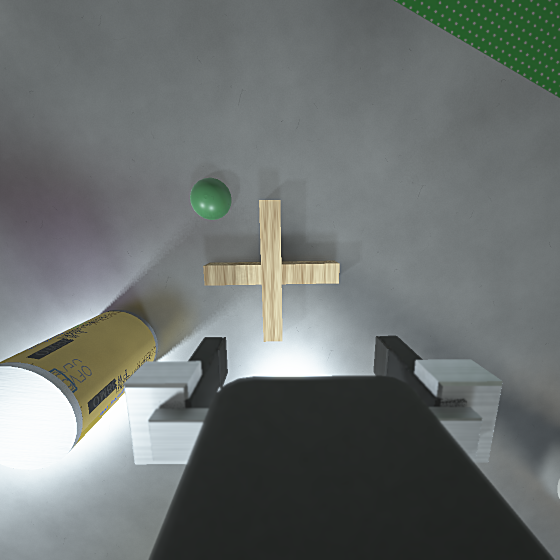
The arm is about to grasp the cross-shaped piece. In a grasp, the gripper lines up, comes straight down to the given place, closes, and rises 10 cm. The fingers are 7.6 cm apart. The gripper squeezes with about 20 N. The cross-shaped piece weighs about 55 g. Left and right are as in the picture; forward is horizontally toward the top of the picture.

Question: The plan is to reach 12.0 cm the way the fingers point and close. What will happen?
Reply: It's held firmly, and lifts cleanly.
